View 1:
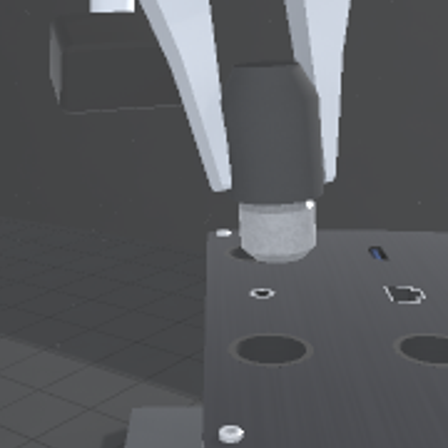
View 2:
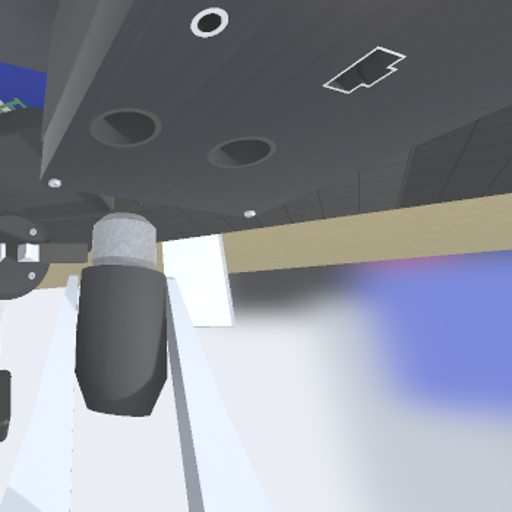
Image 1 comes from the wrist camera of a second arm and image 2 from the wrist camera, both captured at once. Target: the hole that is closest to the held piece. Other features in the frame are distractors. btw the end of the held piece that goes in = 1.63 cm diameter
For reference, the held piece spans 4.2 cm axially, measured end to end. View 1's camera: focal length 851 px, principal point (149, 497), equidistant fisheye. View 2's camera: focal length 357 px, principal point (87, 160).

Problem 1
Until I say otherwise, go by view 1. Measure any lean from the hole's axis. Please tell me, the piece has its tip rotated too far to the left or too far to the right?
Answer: Too far to the right.

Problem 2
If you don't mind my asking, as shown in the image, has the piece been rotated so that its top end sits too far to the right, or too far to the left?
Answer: Its top end sits 3° too far to the left.

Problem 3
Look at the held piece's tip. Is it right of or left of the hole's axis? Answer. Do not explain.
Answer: right

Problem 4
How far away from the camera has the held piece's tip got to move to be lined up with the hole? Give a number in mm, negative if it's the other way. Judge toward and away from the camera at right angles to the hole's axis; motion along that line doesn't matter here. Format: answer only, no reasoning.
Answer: 5.5

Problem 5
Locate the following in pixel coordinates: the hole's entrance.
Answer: (270, 349)

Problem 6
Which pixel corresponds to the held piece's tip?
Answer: (279, 254)

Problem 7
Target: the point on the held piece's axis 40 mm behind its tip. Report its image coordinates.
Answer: (267, 73)

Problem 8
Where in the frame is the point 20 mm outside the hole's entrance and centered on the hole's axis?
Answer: (270, 268)

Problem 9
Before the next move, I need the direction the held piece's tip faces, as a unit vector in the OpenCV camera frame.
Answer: [0.11, 0.83, 0.55]

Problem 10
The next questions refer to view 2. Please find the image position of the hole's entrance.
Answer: (125, 129)

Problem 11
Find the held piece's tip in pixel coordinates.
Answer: (124, 220)

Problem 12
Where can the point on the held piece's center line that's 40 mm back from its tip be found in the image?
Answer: (118, 399)

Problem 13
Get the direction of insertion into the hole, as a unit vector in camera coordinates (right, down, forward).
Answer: [0.02, -0.88, 0.47]

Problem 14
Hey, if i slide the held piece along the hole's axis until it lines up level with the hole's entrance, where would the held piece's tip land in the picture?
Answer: (122, 139)

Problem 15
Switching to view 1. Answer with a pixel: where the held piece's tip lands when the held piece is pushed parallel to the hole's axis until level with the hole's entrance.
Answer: (278, 358)

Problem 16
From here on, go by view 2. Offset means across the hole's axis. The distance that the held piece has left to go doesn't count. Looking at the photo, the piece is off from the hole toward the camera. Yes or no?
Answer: No

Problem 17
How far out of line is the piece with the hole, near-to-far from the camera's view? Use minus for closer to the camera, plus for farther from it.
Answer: +5.7 mm

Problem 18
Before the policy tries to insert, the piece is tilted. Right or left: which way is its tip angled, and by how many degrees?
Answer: Right, 3 degrees
